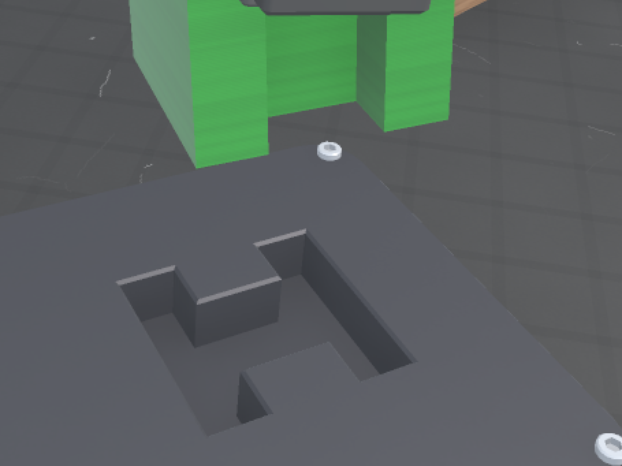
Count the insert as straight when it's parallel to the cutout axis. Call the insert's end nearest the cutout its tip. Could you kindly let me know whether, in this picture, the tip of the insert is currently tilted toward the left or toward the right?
The tip is tilted toward the right.

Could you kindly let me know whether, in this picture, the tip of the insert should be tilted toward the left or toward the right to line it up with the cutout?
The tip should be tilted toward the left.

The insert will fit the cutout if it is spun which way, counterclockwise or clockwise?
counterclockwise

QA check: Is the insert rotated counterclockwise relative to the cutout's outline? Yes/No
No

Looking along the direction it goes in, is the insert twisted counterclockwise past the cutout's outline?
No.

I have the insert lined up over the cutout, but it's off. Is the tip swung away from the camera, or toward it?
Toward the camera.

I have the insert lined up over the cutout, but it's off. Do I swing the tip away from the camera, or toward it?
Away from the camera.
